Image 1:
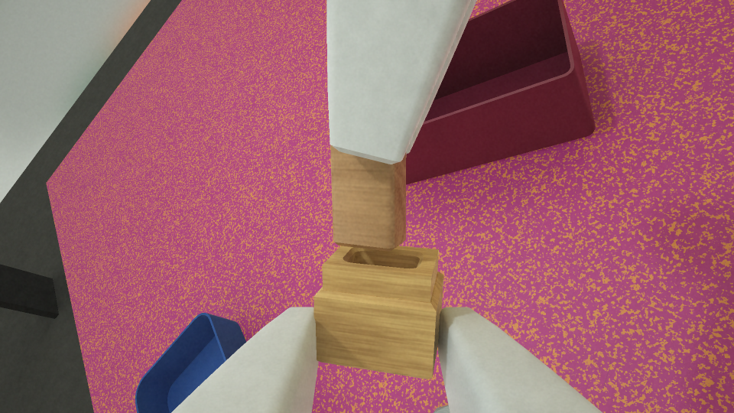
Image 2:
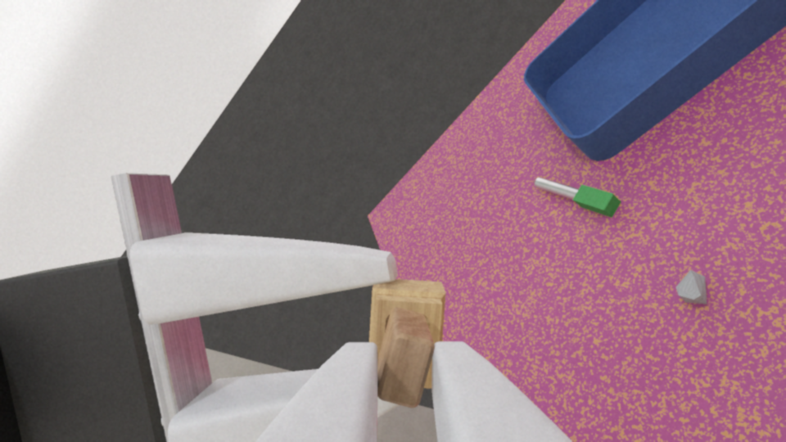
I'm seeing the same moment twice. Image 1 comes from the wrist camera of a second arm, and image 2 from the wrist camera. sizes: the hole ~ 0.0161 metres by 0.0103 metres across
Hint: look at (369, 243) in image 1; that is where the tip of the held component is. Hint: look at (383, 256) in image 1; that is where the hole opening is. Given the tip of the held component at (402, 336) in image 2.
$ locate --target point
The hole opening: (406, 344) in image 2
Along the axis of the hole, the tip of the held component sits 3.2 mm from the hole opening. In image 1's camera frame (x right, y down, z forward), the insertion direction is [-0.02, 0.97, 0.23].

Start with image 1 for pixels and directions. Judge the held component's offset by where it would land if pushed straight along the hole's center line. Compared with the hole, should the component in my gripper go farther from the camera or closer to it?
It should go farther from the camera.

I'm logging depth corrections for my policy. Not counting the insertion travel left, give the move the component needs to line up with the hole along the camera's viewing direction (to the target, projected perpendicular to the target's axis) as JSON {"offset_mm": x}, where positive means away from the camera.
{"offset_mm": 0.7}

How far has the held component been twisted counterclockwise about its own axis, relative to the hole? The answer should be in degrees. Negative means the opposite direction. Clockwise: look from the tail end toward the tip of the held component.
-12

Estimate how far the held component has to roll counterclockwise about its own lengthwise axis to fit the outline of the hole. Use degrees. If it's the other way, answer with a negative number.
12

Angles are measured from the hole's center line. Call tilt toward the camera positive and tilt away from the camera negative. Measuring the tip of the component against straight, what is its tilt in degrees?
+2°

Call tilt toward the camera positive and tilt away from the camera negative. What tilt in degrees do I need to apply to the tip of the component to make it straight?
-2°

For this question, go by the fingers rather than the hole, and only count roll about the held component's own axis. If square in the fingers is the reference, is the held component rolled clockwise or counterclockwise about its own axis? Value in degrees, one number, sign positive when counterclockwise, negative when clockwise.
-16

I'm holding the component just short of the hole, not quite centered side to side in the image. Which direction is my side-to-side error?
Leftward.

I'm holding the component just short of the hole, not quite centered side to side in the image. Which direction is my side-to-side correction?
Rightward.
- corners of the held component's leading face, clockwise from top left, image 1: (336, 245), (351, 237), (402, 242), (390, 251)
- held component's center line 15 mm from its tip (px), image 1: (368, 179)
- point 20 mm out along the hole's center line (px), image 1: (386, 171)
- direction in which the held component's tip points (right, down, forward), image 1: [0.01, 0.98, 0.19]
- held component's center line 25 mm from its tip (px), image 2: (405, 369)
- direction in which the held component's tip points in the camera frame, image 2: [-0.01, -0.04, 1.00]
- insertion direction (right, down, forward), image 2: [0.02, -0.08, 1.00]
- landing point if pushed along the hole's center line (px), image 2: (402, 332)
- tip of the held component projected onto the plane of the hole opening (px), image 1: (369, 257)

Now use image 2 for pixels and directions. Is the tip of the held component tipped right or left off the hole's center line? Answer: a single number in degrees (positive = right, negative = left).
-2

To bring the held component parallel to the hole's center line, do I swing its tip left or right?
right
